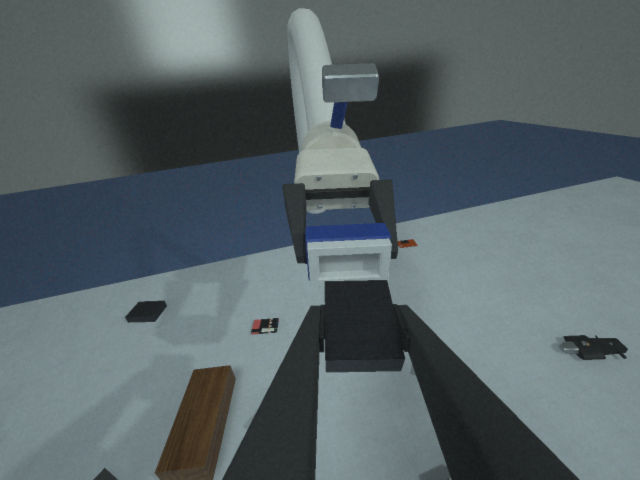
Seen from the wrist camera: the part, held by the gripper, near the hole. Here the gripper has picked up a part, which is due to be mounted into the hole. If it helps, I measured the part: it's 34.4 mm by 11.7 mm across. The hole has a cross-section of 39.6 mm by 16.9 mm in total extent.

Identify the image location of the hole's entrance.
(349, 266)

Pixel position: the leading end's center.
(355, 287)

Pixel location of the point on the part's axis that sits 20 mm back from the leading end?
(358, 318)

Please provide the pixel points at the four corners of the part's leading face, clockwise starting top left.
(324, 281), (387, 279), (384, 293), (325, 294)

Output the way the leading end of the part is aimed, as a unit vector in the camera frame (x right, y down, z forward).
[-0.01, -0.64, 0.77]

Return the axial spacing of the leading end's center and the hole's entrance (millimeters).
26.1

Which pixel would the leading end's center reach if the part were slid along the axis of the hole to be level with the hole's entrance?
(350, 261)

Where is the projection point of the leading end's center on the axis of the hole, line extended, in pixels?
(354, 293)

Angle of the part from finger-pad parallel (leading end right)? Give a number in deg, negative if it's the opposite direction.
-1

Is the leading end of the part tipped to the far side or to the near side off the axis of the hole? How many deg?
10° to the near side

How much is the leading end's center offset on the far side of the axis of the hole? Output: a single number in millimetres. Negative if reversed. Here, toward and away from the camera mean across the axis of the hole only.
-4.4

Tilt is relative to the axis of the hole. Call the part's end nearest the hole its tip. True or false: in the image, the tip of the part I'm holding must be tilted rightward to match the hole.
False

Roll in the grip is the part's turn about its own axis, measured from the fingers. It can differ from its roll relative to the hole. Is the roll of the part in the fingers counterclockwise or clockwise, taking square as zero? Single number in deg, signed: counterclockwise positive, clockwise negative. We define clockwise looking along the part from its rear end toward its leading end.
0

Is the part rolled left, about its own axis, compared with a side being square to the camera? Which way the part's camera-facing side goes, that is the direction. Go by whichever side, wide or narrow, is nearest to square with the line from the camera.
no
